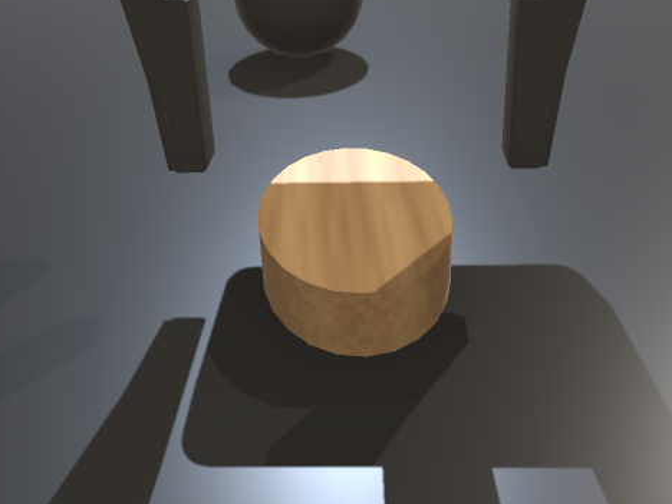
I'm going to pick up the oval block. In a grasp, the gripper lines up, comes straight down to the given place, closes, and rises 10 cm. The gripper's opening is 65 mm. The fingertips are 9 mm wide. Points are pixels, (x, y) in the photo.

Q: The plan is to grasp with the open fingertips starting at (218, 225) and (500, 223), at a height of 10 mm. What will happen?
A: It's held firmly, and lifts cleanly.
